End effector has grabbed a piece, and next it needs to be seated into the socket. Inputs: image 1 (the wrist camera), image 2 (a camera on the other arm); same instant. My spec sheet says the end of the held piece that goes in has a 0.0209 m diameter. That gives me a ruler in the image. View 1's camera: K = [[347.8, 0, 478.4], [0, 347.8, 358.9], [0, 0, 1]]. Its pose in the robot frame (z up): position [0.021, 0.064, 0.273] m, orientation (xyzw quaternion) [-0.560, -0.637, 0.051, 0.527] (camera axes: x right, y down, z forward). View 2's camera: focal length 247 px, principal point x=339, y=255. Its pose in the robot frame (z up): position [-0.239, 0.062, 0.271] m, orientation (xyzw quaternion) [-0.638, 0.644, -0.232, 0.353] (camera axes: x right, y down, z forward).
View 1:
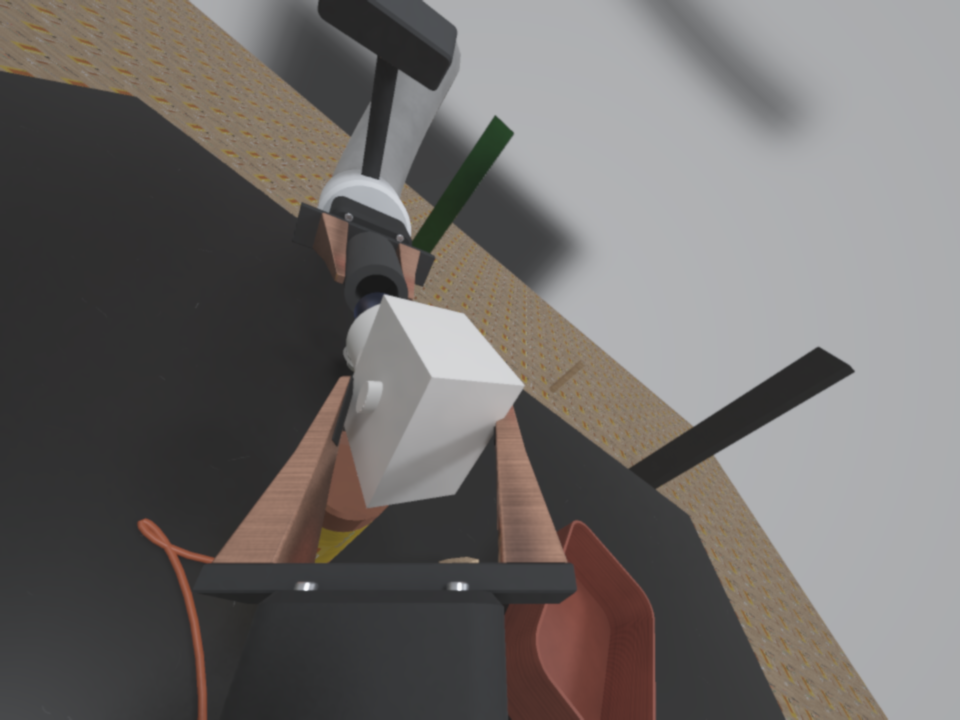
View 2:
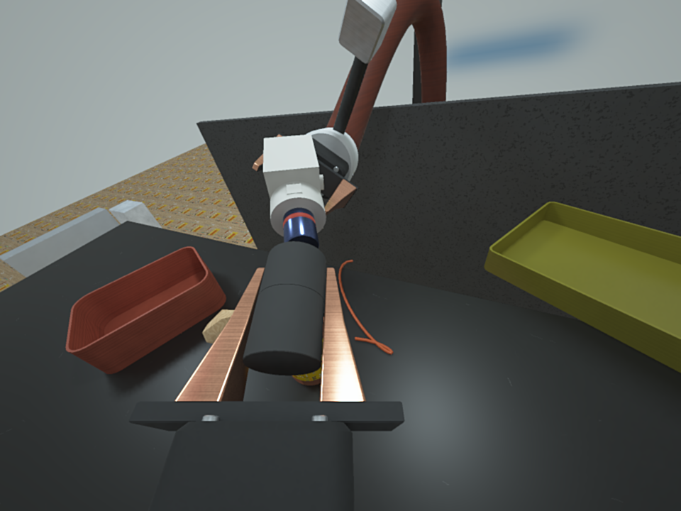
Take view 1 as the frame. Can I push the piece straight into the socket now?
Not yet. Tilt the piece's rear end 10 degrees left and 4 degrees toward the camera, pivoting on its tip. Shift the piece 2.2 mm right and 2.5 mm toward the camera. Then slide it straight in.
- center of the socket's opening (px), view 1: x=377, y=294
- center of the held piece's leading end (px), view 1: x=375, y=311
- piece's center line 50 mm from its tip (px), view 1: x=408, y=374
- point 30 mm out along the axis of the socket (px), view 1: x=382, y=323
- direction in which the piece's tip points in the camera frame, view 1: [-0.45, -0.59, 0.67]
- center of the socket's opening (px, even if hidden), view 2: x=297, y=261
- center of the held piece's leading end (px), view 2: x=302, y=247
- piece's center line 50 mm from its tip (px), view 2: x=296, y=196
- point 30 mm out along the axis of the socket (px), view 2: x=302, y=224
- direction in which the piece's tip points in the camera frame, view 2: [0.18, 0.75, -0.63]
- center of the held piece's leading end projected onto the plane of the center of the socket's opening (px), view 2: x=299, y=264
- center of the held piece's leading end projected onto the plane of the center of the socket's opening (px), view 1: x=373, y=299
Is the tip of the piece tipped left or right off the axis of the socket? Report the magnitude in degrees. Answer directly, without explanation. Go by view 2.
right, 10 degrees
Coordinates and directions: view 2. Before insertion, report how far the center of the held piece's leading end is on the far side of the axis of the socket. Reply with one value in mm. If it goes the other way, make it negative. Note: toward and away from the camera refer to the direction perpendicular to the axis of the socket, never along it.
2.9
